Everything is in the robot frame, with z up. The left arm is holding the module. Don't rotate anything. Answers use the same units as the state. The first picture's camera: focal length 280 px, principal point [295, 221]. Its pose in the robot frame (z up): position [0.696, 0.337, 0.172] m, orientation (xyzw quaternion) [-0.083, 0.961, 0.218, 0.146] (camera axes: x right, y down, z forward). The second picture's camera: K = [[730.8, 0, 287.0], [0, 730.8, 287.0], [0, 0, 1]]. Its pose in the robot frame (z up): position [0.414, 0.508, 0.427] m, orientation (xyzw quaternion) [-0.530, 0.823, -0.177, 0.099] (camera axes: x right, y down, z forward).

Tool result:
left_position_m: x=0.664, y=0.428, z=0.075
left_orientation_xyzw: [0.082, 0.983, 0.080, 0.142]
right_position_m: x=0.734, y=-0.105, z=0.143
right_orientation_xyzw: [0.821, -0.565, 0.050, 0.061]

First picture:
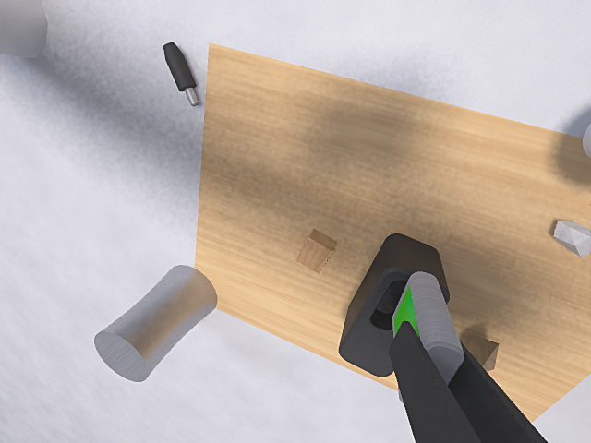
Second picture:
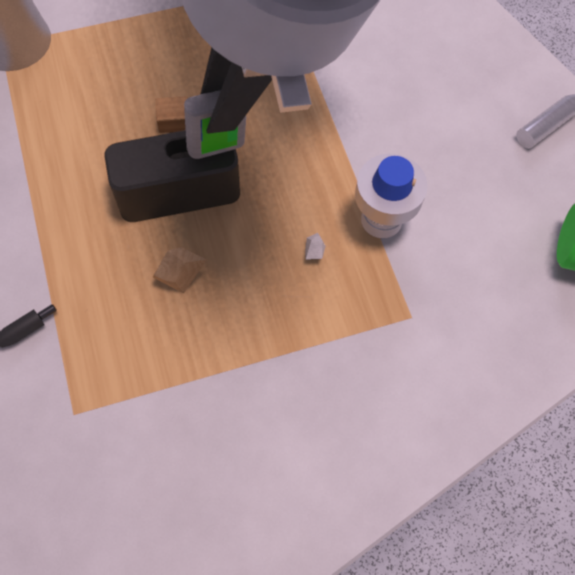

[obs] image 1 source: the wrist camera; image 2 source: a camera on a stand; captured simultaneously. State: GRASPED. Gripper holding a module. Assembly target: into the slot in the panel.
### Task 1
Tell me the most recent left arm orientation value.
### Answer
[0.082, 0.983, 0.080, 0.142]

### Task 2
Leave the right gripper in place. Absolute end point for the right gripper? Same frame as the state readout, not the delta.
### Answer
x=0.734, y=-0.105, z=0.143
